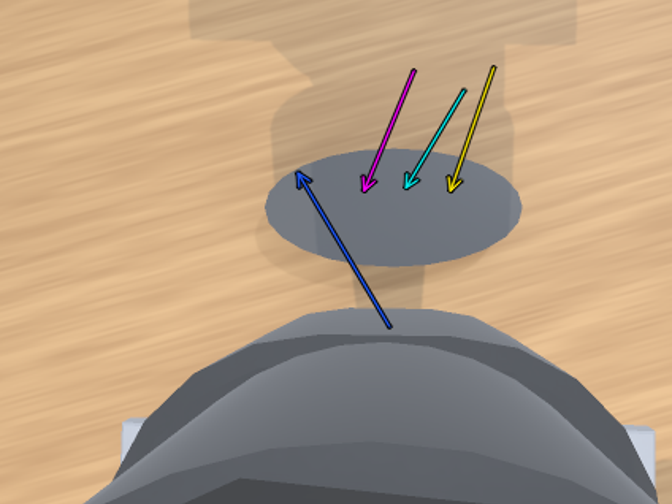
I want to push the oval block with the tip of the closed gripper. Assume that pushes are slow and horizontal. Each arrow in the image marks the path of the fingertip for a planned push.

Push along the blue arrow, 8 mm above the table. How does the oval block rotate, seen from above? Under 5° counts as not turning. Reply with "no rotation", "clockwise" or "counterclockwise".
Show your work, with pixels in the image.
The push goes from (389, 326) to (298, 173).
In the image, it goes mostly up.
The center of mass is at (393, 210).
The push's line passes left of the center of mass.
Pushing up, left of the center of mass, turns it clockwise.
Answer: clockwise
